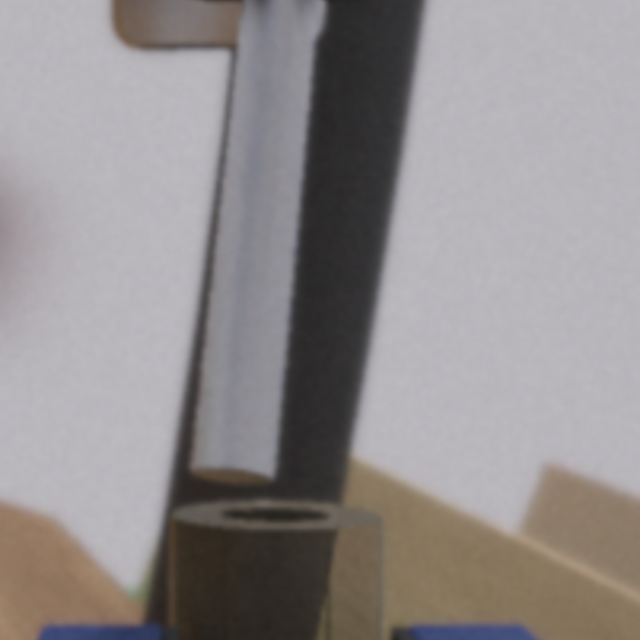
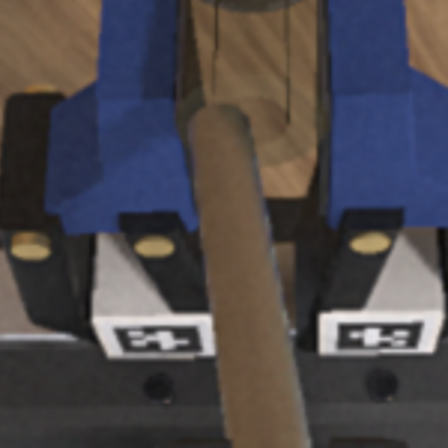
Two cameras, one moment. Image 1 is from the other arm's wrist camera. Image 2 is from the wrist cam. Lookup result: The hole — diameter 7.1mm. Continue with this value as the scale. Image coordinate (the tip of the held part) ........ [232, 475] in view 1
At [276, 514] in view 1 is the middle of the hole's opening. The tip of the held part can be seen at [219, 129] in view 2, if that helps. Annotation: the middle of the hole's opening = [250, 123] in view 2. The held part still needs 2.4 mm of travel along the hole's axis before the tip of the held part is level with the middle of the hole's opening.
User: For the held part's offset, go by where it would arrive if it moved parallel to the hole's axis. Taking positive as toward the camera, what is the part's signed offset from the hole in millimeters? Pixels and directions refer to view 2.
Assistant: +2.1 mm
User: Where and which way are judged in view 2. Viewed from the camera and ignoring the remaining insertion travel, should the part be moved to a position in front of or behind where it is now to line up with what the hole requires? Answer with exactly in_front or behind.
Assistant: behind
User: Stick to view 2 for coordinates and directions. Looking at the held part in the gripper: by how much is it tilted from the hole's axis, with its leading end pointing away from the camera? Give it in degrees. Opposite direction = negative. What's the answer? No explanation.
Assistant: 16.0
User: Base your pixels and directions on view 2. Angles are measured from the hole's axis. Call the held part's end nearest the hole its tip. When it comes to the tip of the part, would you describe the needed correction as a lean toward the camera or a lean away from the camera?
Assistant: Toward
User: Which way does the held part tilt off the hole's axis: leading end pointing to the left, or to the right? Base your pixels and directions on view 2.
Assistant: Left
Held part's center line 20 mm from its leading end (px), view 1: [259, 206]
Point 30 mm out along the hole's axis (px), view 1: [276, 67]
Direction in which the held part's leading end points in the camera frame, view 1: [-0.12, 0.96, -0.26]
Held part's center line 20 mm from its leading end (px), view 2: [243, 280]
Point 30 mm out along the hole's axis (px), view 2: [249, 421]
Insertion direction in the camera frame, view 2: [0.00, -0.88, 0.48]
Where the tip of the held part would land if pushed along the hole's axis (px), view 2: [219, 108]
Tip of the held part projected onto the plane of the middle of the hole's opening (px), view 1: [232, 509]
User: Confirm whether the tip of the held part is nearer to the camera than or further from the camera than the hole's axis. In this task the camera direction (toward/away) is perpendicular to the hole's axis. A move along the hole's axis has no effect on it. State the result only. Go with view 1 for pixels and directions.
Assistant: Further
